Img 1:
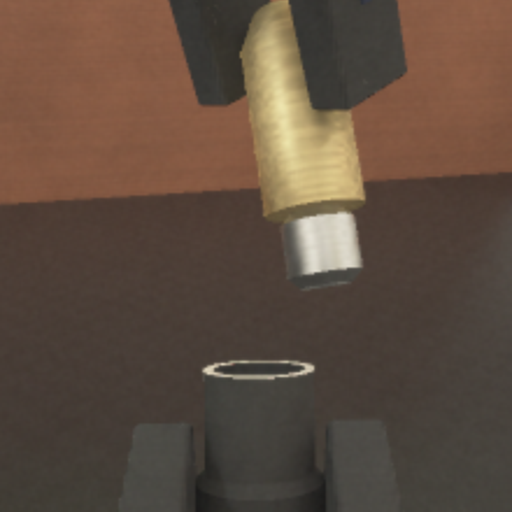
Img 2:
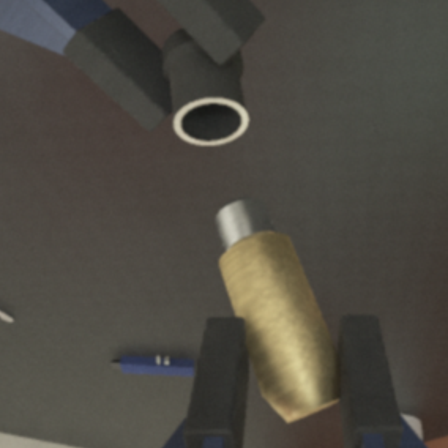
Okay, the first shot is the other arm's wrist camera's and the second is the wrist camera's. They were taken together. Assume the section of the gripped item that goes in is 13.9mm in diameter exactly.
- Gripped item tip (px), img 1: [327, 285]
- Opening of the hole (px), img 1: [259, 368]
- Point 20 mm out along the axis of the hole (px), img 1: [257, 241]
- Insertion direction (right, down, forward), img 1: [0.01, 1.00, -0.04]
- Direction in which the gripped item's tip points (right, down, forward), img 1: [0.15, 0.98, -0.15]
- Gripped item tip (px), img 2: [238, 207]
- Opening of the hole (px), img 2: [211, 123]
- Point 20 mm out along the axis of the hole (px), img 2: [222, 195]
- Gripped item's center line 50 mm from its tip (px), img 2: [308, 395]
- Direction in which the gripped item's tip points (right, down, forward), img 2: [-0.37, -0.82, 0.44]
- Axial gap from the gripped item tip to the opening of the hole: 12 mm
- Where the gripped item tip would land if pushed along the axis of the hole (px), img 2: [232, 168]
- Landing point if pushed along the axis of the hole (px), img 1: [328, 353]
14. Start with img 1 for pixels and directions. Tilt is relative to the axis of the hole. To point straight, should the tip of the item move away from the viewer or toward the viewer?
away
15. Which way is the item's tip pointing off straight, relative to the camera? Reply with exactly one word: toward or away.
toward
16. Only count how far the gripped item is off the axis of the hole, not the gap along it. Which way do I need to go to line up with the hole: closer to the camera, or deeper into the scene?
Closer to the camera.
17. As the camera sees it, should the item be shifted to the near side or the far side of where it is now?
the near side
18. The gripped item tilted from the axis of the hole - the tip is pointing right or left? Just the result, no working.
Right
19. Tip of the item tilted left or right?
Right
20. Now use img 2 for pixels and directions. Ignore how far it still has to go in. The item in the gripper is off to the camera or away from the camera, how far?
Away from the camera, 21 mm.
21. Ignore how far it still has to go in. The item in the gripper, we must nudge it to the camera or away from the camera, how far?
To the camera, 21 mm.
